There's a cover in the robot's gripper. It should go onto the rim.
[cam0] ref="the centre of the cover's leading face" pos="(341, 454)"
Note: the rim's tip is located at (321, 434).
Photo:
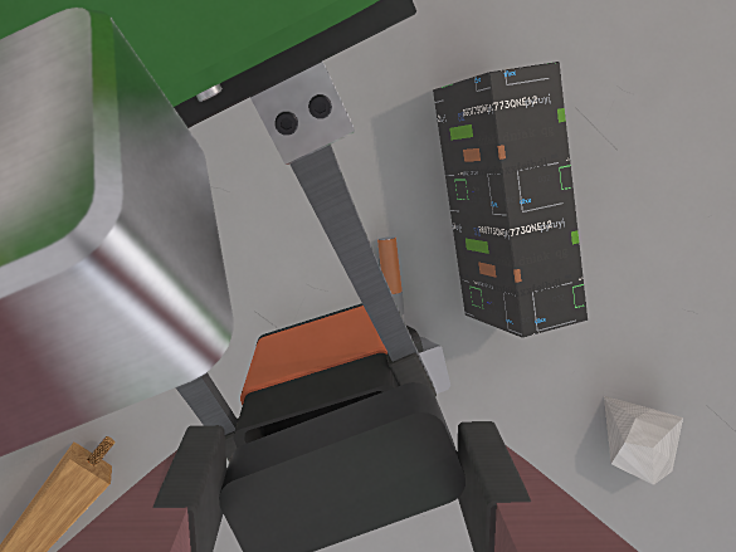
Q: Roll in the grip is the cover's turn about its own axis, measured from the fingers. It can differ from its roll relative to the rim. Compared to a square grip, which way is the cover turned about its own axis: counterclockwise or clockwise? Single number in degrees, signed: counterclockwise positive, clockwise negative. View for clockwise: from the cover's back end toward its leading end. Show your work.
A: Across its leading end, its midline runs from (242, 491) to (443, 417)
Square in the fingers, that would run from (232, 456) to (450, 453)
So it's rolled about 21° counterclockwise
So: 21

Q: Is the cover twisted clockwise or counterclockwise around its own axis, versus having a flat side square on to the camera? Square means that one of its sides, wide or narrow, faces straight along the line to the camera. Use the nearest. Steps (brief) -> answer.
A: Across its leading end, its midline runs from (242, 491) to (443, 417)
Square to the camera, that would run from (232, 456) to (450, 453)
So it's rolled about 21° counterclockwise
So: Counterclockwise

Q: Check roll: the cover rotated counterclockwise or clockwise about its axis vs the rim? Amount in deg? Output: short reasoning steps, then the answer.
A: Across its leading end, its midline runs from (242, 491) to (443, 417)
Matched to the rim, that would run from (239, 485) to (446, 423)
So it's rolled about 4° counterclockwise
So: Counterclockwise, 4°

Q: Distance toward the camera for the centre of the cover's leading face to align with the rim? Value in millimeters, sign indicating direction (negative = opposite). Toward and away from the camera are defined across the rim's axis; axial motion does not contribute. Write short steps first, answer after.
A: Leading end at (341, 454), rim at (321, 434)
Gap along the axis ≈ 19.7 mm
Pushed straight on, it lands at (341, 413)
Its miss has a component of 22.1 px toward the camera
Scale that way ≈ 3.77 px/mm
Offset = 22.1 / 3.77 = 5.9 mm
So: -5.9

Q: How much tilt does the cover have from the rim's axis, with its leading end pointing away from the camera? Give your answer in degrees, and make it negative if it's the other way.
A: 0
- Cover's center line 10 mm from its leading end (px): (341, 480)
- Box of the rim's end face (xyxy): [230, 382, 411, 485]
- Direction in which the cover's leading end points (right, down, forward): [-0.01, -0.25, 0.97]
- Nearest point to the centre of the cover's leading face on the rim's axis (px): (319, 479)
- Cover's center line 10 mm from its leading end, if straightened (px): (341, 480)
